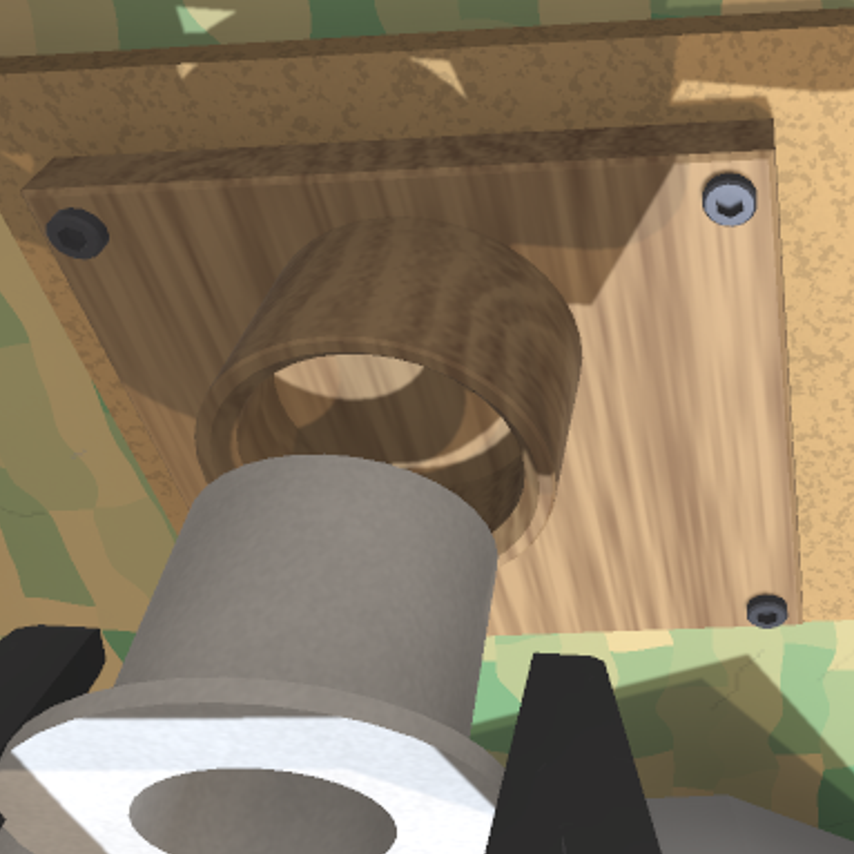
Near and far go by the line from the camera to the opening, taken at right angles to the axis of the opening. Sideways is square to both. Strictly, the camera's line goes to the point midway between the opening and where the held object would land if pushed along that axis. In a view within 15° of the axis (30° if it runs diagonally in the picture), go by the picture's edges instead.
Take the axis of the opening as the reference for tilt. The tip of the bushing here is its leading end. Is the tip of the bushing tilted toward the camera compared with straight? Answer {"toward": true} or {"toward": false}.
{"toward": true}
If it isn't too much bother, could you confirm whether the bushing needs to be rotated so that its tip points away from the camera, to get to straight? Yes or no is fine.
Yes
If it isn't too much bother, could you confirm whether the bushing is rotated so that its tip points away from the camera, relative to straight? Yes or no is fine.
No
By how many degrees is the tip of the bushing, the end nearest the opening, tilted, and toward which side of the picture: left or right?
4° to the left
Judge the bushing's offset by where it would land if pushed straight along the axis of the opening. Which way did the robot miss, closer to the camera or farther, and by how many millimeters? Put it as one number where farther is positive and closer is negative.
+2.7 mm
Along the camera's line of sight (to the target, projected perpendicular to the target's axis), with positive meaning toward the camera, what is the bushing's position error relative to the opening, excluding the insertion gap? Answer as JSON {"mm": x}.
{"mm": -2.7}
